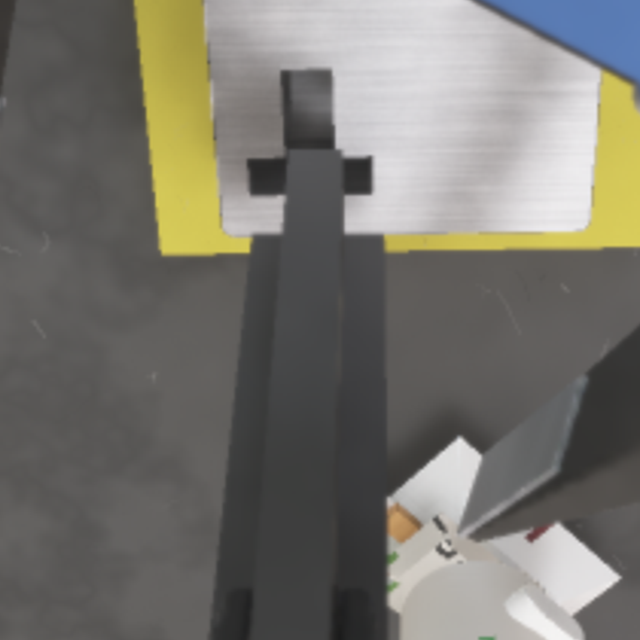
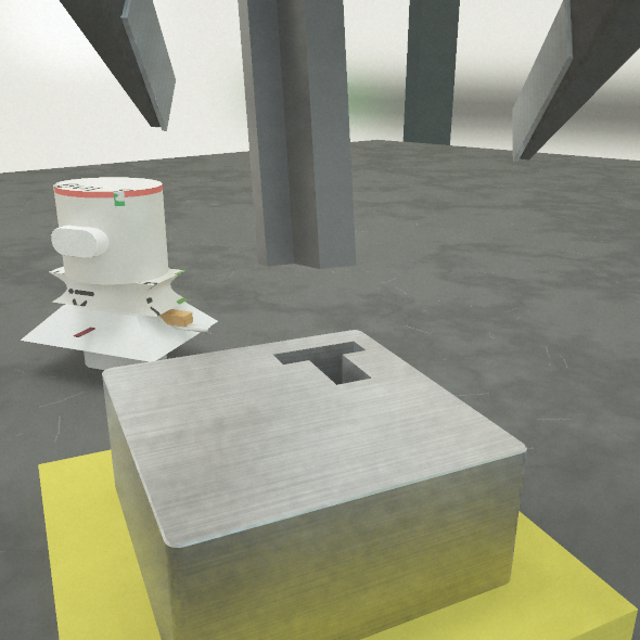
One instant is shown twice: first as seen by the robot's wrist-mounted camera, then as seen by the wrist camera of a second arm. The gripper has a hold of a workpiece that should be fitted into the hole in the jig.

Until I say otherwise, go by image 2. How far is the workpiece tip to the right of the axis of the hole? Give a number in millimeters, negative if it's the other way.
-3.8
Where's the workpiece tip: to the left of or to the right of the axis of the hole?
Left
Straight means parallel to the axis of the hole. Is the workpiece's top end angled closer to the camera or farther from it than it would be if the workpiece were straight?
It's angled farther from the camera.
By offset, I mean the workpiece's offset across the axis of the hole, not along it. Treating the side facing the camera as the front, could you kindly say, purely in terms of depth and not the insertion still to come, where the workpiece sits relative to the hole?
Behind it
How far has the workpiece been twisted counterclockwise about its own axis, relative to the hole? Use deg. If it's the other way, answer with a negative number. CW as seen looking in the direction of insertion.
-1
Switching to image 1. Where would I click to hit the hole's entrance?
(309, 133)
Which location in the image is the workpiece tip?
(317, 210)
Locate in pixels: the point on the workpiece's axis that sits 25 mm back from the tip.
(313, 296)
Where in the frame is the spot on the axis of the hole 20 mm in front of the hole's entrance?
(305, 174)
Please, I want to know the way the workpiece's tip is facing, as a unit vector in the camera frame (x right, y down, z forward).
[0.00, -0.71, 0.71]
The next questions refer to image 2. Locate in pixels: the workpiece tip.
(318, 263)
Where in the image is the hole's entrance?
(333, 363)
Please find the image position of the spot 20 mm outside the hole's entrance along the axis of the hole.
(334, 285)
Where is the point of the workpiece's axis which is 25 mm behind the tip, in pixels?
(312, 154)
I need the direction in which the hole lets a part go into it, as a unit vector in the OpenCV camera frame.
[-0.02, 0.94, 0.34]
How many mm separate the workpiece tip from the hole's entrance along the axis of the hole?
24.4 mm
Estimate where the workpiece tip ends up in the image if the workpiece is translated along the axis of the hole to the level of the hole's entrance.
(318, 358)
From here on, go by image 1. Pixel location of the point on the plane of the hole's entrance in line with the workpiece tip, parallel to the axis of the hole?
(321, 158)
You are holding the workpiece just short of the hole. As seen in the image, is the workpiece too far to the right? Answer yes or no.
Yes
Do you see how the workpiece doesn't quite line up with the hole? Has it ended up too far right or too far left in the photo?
It's ended up too far right.
